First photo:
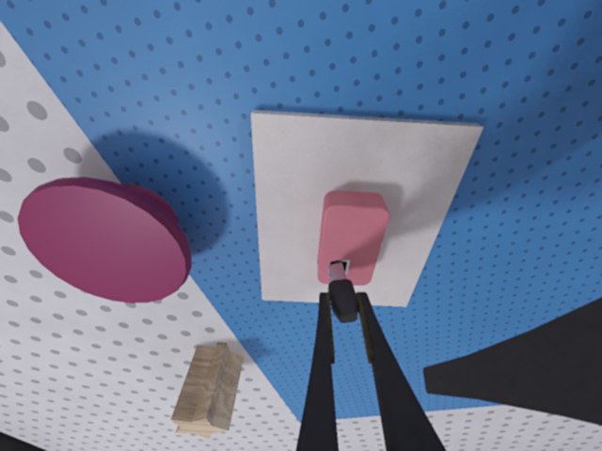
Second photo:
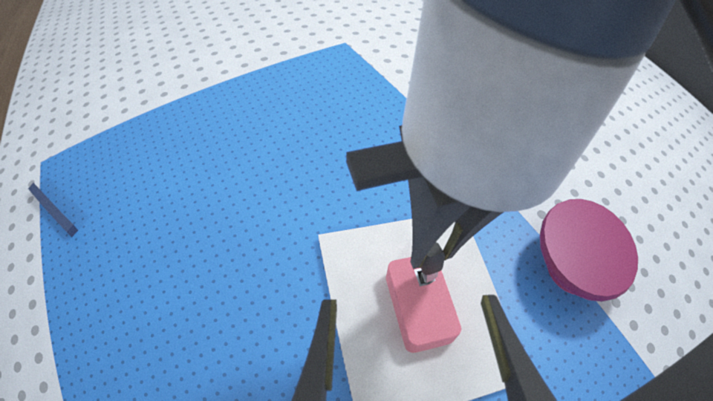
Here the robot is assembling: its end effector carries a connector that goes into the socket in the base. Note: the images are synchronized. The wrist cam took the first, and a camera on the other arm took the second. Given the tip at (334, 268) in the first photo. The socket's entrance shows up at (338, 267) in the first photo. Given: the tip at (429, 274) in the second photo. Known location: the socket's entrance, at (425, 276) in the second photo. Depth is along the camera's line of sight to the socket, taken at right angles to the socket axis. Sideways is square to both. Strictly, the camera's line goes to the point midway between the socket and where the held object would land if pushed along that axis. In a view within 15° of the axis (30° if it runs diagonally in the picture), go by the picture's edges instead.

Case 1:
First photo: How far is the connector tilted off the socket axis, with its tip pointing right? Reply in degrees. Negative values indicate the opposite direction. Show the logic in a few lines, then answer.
Tip at (334, 268)
30 mm back along its center line: (348, 317)
If it were straight, that would be at (339, 317)
The difference has a component of 8.7 px right
At about 2.27 px/mm, that's 8.7 / 2.27 = 3.8 mm
Its back end leans asin(3.8 / 30) = 7° that way, so its tip points left
Answer: -7

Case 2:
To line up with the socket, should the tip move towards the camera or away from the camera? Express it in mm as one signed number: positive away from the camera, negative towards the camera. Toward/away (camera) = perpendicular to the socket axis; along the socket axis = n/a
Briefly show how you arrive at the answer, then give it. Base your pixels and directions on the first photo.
The first photo: tip at (334, 268), socket at (338, 267)
The second photo: tip at (429, 274), socket at (425, 276)
Let g be the gap along the axis, d the offset away from the first photo's camera, and s the offset to the right in the first photo
s ≈ -2.3 mm
In the first photo it looks 0.6 mm out along the axis: 0.71 g + 0.7 d + 0.01 s = 0.6
In the second photo it looks 2.1 mm across the axis (right is positive): -0.74 d - 0.67 s = 2.1
Solving: g = 1.6 mm, d = -0.8 mm
Answer: 0.8

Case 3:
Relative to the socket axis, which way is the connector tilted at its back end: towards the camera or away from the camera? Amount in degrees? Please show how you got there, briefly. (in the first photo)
If it were straight, the connector would be seen about 45° from end-on
It's seen about 48° from end-on
Its back end leans 48 - 45 = 3° away from the camera, so its tip points towards the camera
Answer: 3 deg away

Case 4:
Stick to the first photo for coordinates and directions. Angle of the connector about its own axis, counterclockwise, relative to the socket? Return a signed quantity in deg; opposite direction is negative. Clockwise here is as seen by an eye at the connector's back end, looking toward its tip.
4
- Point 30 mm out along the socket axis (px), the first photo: (344, 315)
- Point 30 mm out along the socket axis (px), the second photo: (435, 250)
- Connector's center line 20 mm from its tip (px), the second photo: (431, 258)
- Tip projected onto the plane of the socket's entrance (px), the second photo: (429, 275)
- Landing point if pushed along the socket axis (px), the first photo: (334, 266)
